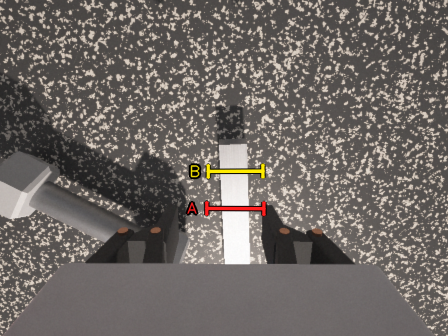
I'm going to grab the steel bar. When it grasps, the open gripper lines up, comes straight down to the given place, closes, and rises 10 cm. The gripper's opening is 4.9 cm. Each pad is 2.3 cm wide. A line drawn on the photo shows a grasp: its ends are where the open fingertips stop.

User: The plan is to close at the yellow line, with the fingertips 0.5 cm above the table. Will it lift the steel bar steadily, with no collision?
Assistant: Yes
